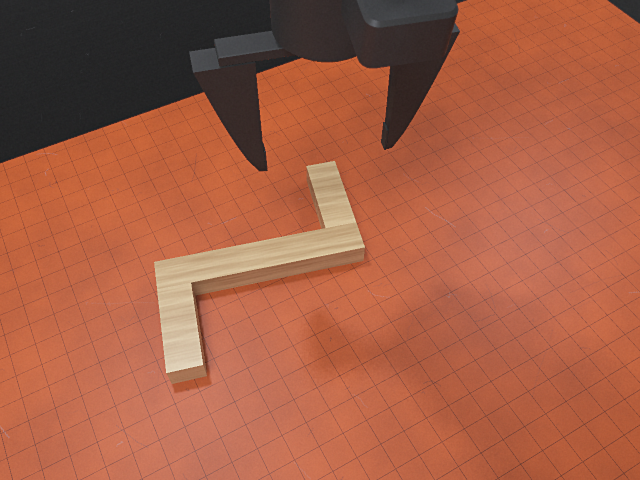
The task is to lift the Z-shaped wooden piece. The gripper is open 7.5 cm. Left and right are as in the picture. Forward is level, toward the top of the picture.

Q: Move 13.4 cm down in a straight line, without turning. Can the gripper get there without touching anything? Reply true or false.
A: false
